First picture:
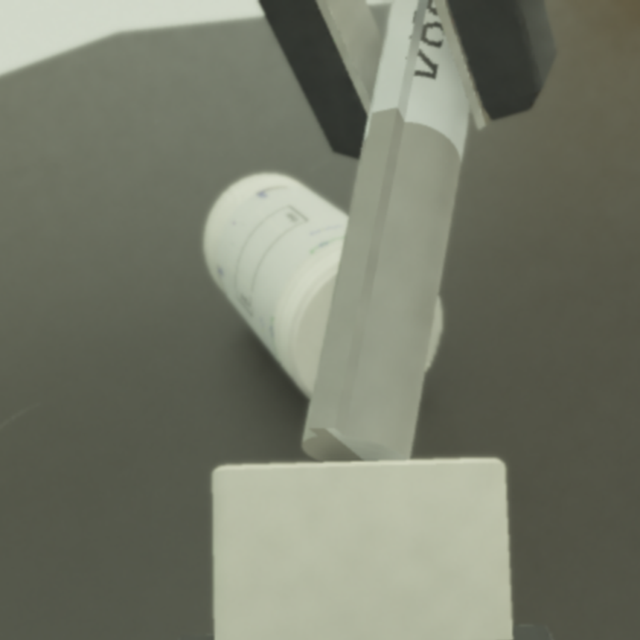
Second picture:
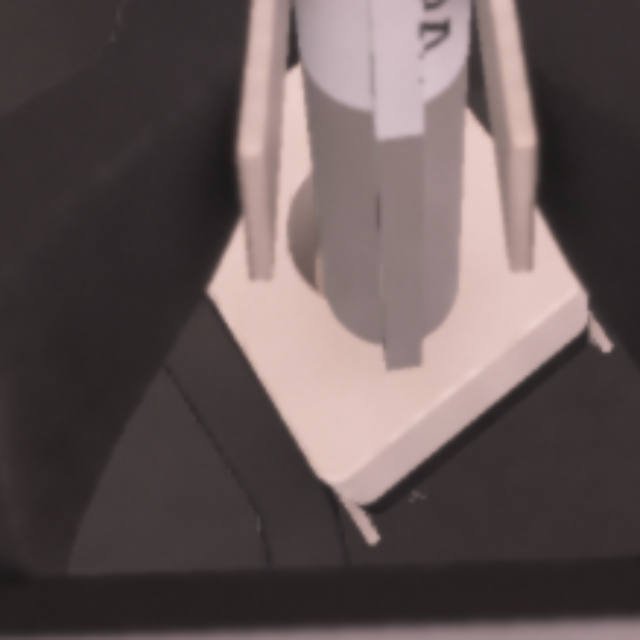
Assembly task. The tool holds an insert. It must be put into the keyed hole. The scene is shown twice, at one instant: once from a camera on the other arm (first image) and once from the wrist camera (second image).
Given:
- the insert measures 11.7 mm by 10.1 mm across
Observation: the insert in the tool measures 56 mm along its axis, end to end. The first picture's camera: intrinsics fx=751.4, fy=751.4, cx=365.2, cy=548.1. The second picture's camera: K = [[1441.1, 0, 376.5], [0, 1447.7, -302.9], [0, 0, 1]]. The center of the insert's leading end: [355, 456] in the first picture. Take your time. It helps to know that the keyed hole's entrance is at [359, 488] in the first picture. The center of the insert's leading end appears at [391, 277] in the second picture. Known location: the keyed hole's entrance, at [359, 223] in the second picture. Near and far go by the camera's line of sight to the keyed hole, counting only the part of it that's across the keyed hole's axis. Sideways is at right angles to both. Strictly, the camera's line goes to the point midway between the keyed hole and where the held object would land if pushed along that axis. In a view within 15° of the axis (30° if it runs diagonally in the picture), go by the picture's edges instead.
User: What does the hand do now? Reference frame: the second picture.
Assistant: Tilt the insert's rear end 11 degrees left and 8 degrees to the near side, pivoting on its tip. Turn it 26 degrees counterclockwise, as seen from its rear end. Move the insert 5.3 mm to the far side. Then guide it straight in.
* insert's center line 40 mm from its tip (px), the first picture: [424, 90]
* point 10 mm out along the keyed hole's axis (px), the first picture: [356, 390]
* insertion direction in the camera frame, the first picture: [0.03, 1.00, -0.08]
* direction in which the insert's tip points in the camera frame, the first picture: [-0.17, 0.97, -0.19]
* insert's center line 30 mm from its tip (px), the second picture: [384, 51]
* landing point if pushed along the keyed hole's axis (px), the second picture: [394, 284]
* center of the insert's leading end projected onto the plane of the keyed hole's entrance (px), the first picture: [355, 479]
